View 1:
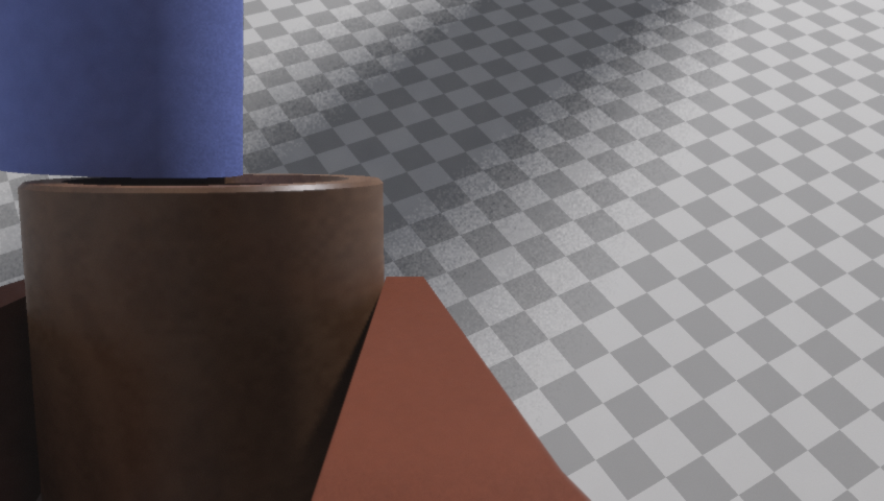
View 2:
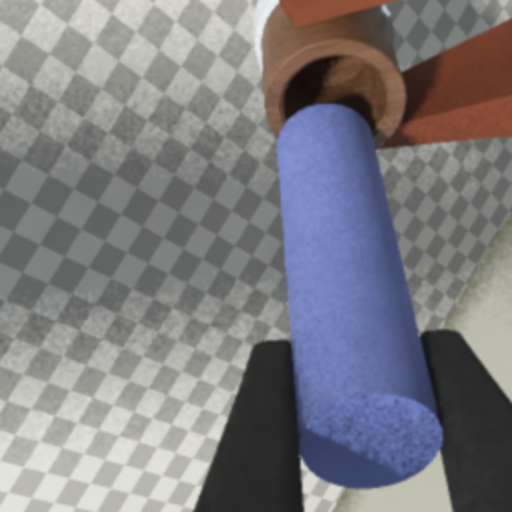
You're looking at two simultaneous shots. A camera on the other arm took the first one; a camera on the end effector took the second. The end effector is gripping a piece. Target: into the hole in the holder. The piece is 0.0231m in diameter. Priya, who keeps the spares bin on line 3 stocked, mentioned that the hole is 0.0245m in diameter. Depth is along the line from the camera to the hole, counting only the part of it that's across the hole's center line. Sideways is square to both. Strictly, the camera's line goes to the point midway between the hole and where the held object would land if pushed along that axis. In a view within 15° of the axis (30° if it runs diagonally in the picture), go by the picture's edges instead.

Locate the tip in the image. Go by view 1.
x=127, y=171
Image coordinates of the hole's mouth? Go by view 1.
x=212, y=179
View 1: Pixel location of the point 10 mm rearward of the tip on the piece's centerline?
x=125, y=72
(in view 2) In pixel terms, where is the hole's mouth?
x=335, y=105
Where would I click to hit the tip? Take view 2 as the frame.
x=325, y=146
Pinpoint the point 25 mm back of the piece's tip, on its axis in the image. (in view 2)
x=334, y=205
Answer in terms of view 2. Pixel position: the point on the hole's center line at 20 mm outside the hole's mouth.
x=344, y=152
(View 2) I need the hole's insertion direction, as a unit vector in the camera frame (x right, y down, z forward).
[-0.05, -0.64, 0.77]
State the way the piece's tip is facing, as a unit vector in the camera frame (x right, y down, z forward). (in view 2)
[-0.05, -0.61, 0.79]
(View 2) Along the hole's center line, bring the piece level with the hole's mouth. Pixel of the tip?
x=325, y=145
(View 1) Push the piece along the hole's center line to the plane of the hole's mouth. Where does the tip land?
x=128, y=177
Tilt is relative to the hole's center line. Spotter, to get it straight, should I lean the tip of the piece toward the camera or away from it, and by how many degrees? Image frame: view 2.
Toward the camera, 2°
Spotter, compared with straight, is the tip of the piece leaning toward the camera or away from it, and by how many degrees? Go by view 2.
Away from the camera, 2°
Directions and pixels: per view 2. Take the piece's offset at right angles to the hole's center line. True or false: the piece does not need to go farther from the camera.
True
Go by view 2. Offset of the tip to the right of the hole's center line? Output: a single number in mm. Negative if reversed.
-4.0
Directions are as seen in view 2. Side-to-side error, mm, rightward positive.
-4.0 mm
